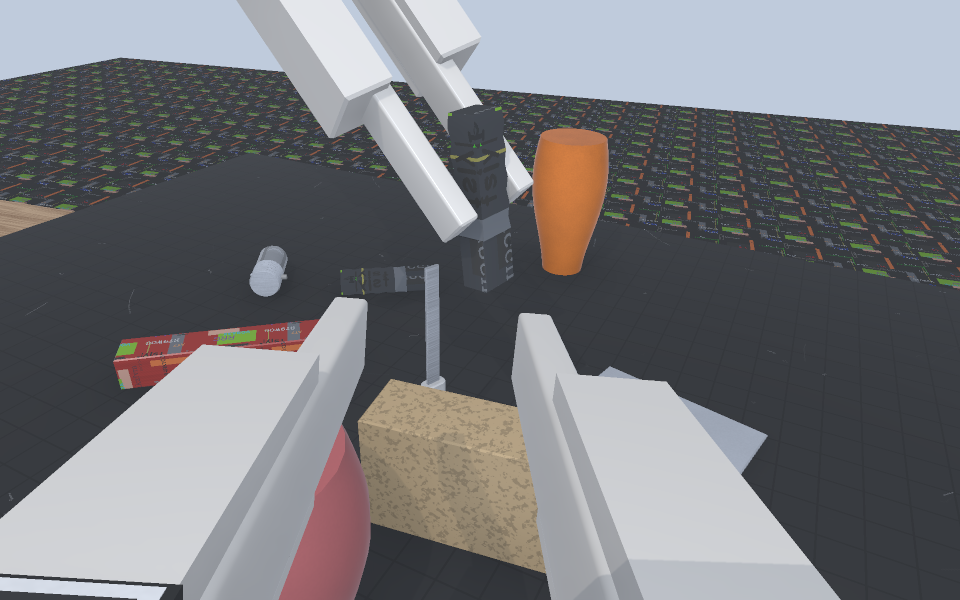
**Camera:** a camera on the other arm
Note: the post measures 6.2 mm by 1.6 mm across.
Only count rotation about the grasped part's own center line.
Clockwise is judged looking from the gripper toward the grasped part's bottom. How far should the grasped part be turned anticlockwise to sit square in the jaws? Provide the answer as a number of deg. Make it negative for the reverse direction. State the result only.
-10
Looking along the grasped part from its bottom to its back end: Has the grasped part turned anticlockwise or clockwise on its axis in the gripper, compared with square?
clockwise
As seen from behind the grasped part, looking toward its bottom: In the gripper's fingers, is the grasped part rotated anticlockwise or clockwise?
anticlockwise
